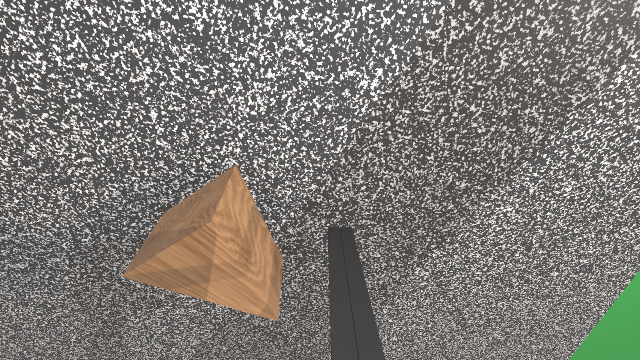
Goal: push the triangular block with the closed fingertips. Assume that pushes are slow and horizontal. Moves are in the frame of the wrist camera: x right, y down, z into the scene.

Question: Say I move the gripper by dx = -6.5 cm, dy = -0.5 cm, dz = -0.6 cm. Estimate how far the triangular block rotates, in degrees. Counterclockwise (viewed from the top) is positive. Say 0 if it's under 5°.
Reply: 46

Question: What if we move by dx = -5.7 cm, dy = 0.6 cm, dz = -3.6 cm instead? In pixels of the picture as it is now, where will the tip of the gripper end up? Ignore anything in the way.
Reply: [131, 284]

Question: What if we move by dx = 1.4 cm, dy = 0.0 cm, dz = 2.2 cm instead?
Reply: [364, 222]

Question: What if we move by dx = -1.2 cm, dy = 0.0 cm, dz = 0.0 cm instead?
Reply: [308, 231]

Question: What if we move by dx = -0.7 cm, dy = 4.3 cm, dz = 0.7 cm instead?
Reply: [320, 330]
